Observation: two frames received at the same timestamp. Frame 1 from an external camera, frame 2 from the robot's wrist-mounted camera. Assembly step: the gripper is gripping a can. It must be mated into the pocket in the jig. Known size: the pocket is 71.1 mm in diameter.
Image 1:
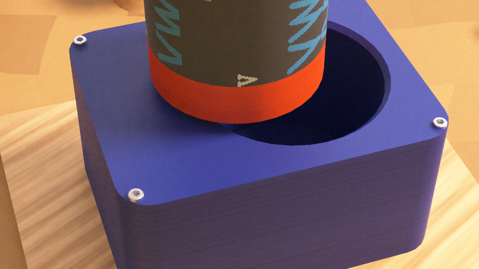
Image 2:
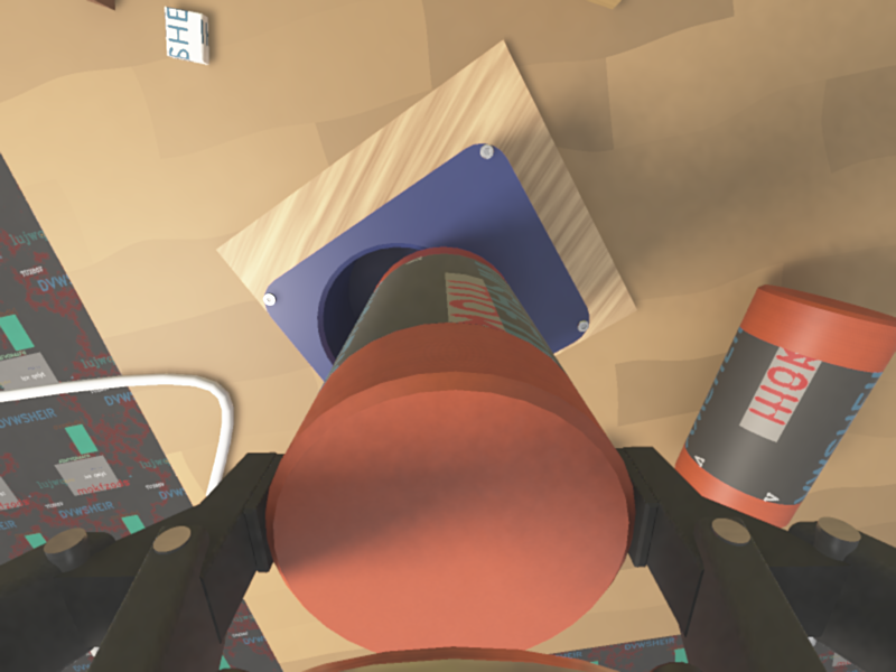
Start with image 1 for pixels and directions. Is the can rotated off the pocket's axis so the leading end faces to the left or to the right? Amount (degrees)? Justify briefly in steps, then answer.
Leading end at [236, 69]
20 mm back along its center line: [236, 25]
If it were straight, that would be at [237, 25]
The difference has a component of 0.9 px to the left
At about 2.82 px/mm, that's 0.9 / 2.82 = 0.3 mm
Its back end leans asin(0.3 / 20) = 1° that way, so its leading end points to the right
Answer: 1° right
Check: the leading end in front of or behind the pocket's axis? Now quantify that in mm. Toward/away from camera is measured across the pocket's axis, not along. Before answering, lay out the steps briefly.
Image 1: leading end at [236, 69], pocket at [289, 74]
Image 2: leading end at [443, 319], pocket at [401, 327]
Let g be the gap along the axis, d the offset away from image 1's camera, and s the offset to the right in image 1
s ≈ -19.4 mm
In image 1 it looks 1.1 mm out along the axis: 0.76 g + 0.64 d + 0.02 s = 1.1
In image 2 it looks -8.6 mm out along the axis: 0.34 g + 0.82 d + 0.45 s = -8.6
Solving: g = 2.8 mm, d = -1.0 mm
Answer: 1.0 mm in front
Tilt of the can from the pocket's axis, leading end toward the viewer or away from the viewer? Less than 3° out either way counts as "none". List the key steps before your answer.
Leading end at [236, 69]
20 mm back along its center line: [236, 25]
If it were straight, that would be at [237, 25]
The difference has a component of 0.1 px away from the viewer
At about 1.72 px/mm, that's 0.1 / 1.72 = 0.1 mm
Its back end leans asin(0.1 / 20) = 0° that way
Answer: none
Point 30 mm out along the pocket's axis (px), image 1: [293, 9]
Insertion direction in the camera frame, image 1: [-0.01, 0.72, 0.69]
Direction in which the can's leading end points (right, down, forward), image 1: [0.01, 0.73, 0.69]
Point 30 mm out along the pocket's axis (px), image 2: [393, 353]
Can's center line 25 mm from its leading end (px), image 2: [443, 339]
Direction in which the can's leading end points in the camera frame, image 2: [-0.02, -0.36, 0.93]
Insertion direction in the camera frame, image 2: [0.00, -0.36, 0.93]
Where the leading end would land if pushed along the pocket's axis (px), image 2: [443, 317]
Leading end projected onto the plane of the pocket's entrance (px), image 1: [236, 74]
